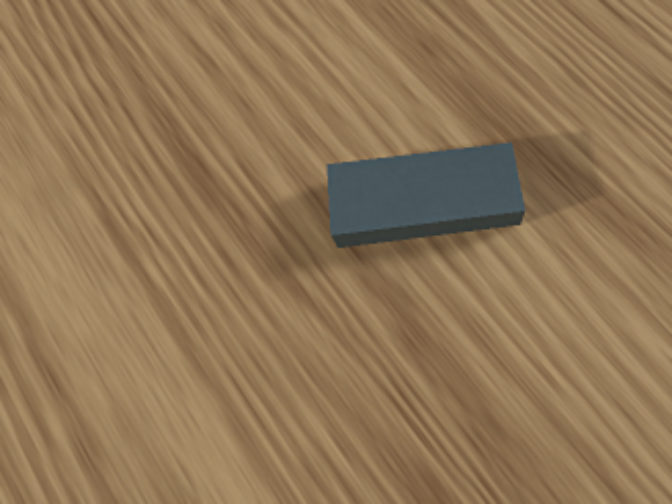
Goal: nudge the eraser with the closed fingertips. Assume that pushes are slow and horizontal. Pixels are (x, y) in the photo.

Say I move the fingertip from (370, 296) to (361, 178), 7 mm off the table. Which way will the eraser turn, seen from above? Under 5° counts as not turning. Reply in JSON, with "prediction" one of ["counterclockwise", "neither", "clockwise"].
{"prediction": "clockwise"}
